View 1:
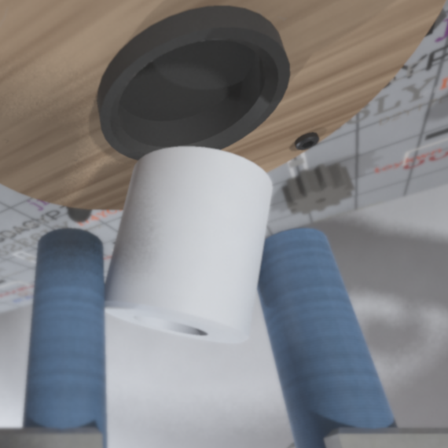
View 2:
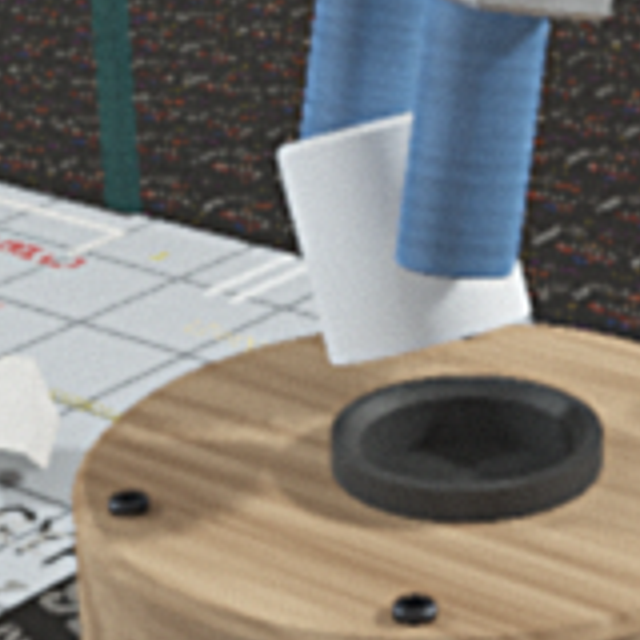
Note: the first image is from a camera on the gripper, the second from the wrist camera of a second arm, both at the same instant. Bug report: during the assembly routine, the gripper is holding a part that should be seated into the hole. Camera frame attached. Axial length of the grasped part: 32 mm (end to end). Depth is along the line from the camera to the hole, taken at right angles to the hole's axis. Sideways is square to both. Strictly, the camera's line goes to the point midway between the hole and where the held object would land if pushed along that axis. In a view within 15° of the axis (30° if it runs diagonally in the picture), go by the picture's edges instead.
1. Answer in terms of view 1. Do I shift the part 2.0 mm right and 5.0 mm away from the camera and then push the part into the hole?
Not yet. That move goes the wrong way. Swing the part's tail end 22° right, pivoting on its leading end. Shift the part 2.0 mm right and 5.0 mm toward the camera. Then slide it straight in.

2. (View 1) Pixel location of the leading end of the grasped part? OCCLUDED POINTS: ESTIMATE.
[199, 184]

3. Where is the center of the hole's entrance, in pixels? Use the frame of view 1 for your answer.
[191, 109]

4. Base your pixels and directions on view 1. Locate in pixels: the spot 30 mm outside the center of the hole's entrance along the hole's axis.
[221, 233]

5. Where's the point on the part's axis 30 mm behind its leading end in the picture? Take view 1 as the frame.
[171, 317]

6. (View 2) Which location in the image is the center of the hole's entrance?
[466, 428]

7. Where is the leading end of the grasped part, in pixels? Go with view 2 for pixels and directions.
[430, 336]

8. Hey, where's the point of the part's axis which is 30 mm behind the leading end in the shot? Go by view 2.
[378, 135]

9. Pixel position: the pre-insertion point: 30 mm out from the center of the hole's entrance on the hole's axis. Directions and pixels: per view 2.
[463, 237]

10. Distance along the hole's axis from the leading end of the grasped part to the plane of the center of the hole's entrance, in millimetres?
15.6 mm

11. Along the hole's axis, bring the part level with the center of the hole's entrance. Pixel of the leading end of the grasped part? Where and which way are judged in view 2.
[432, 434]

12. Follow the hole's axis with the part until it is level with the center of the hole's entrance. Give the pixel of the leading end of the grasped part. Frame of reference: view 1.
[185, 125]
